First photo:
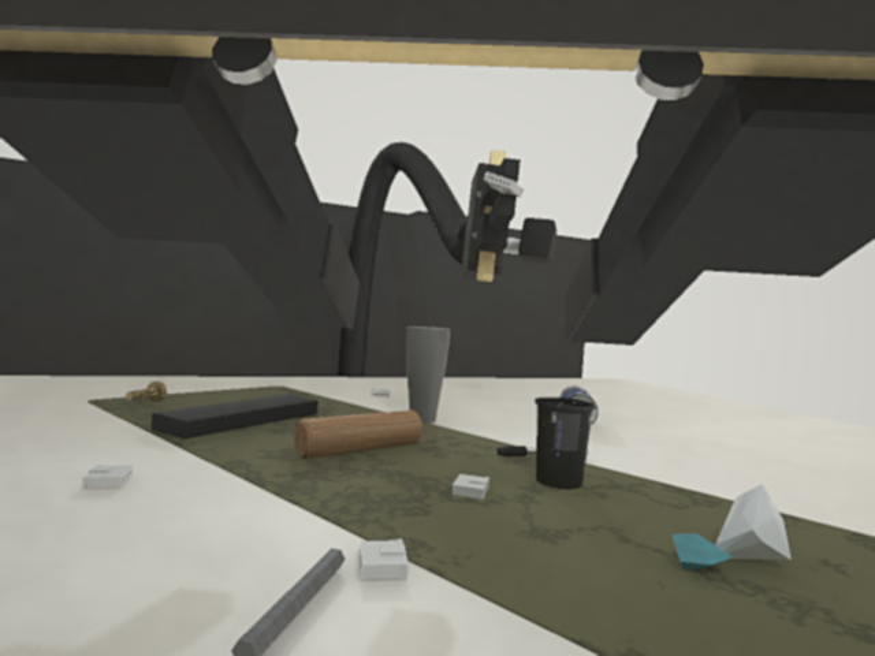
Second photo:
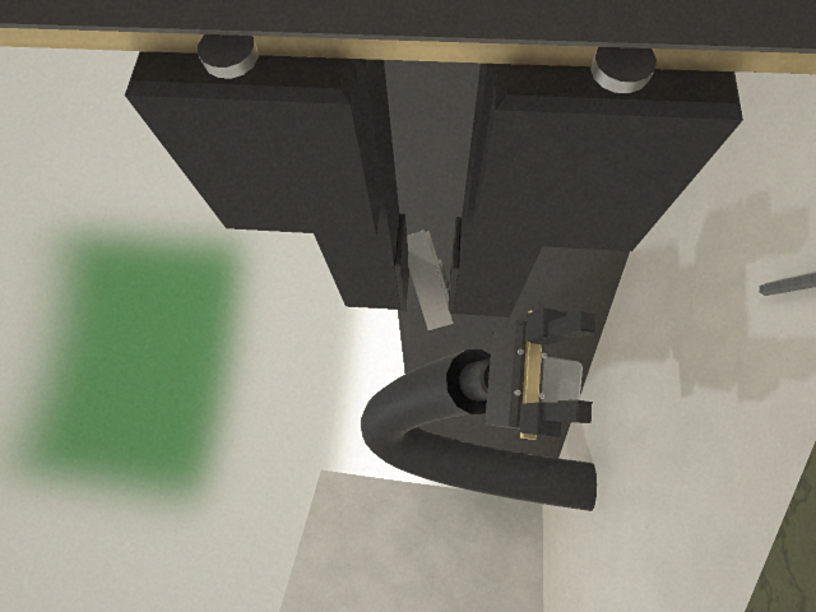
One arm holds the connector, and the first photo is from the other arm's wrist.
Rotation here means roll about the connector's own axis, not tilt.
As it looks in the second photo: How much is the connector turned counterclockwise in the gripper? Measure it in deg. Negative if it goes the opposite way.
20.3
